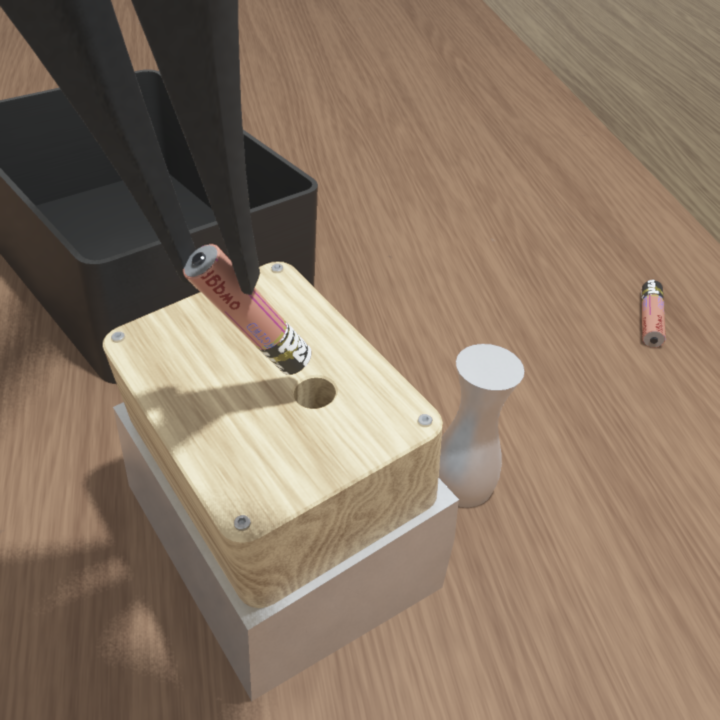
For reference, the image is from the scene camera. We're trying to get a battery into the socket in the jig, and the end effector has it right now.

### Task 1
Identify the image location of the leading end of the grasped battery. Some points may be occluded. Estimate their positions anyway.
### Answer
[295, 359]
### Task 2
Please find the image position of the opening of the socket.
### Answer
[314, 391]
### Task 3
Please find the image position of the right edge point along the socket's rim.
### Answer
[335, 389]
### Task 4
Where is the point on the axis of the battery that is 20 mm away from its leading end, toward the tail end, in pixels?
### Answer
[256, 318]
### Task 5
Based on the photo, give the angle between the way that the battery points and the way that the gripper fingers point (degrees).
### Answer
23
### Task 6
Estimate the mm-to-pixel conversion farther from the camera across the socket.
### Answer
2.6
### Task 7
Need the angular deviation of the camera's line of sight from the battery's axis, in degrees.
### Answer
48
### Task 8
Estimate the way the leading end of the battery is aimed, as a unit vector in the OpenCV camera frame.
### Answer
[0.46, 0.53, 0.71]
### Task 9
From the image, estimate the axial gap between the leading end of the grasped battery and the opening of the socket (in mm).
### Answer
12.0
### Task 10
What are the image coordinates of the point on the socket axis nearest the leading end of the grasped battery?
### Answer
[311, 362]
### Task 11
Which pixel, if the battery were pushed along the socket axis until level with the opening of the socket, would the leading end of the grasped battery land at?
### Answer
[299, 388]
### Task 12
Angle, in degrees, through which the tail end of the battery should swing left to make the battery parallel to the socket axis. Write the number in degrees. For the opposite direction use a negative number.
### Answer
-26
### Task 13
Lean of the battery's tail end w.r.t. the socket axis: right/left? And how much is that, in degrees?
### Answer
26° left
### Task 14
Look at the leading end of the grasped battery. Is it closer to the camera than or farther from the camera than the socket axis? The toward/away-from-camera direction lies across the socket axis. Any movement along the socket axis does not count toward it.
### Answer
Farther
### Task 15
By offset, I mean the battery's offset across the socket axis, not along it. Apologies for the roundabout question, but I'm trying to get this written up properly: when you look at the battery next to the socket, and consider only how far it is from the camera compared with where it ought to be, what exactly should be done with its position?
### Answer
Move it closer to the camera
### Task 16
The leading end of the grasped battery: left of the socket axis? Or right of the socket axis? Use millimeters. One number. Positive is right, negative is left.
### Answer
-4.2
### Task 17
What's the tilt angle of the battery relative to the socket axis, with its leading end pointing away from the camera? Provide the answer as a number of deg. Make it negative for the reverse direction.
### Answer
4
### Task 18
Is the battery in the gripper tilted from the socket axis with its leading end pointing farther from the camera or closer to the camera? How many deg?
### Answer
4° farther
